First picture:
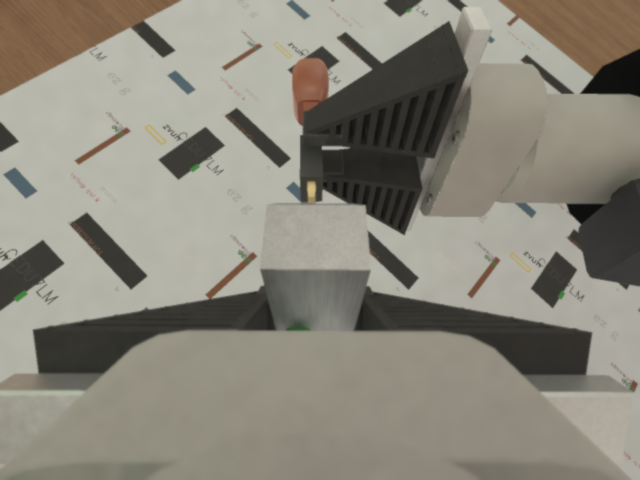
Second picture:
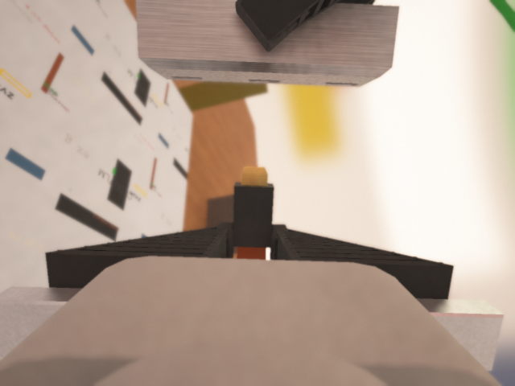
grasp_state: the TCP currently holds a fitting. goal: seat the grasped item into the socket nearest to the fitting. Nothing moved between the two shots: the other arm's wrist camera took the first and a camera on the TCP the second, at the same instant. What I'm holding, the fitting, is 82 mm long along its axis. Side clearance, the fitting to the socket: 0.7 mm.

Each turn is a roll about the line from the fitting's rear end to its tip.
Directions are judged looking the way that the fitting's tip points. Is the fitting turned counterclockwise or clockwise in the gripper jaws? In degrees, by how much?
0°
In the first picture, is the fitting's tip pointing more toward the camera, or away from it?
toward
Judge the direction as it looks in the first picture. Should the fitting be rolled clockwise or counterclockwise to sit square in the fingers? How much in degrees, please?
0°
